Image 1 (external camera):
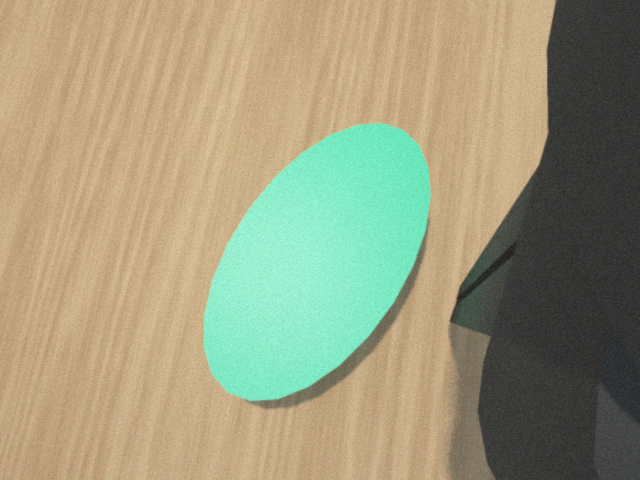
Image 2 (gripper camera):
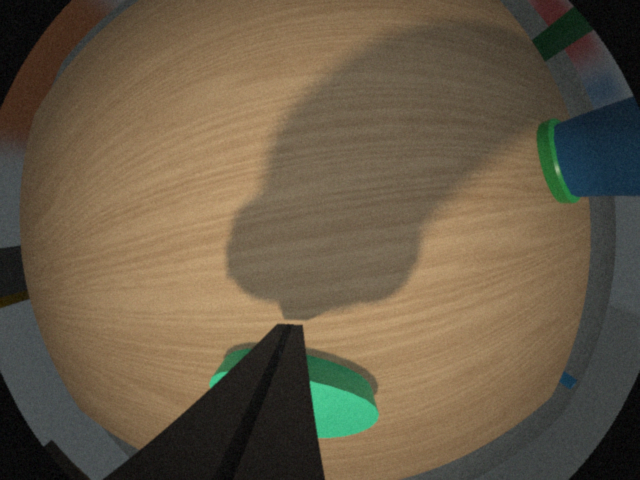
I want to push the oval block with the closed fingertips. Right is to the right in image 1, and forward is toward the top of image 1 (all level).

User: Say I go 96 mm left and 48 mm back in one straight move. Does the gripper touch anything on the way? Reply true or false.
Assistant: true
